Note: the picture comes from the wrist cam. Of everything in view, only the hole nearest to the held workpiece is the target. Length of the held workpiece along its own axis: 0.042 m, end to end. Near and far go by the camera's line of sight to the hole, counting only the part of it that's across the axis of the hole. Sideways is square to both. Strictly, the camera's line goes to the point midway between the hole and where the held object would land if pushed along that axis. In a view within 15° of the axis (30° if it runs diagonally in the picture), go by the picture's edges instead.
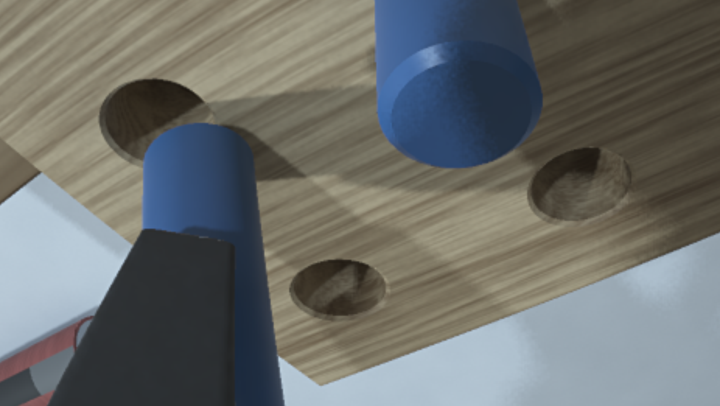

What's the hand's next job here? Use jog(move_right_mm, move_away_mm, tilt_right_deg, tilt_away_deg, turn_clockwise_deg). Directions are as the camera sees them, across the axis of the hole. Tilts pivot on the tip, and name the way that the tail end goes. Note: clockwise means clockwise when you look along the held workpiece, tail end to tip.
jog(-5.6, -1.8, -9, 1, 0)
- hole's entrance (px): [158, 127]
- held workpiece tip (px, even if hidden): [198, 158]
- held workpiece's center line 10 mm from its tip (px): [201, 220]
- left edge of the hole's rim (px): [104, 115]
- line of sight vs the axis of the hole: 42°
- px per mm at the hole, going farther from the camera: 6.2
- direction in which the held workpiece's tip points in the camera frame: [-0.22, -0.76, 0.62]
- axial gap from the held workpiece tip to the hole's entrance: 2 mm
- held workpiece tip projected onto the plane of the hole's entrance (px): [200, 147]
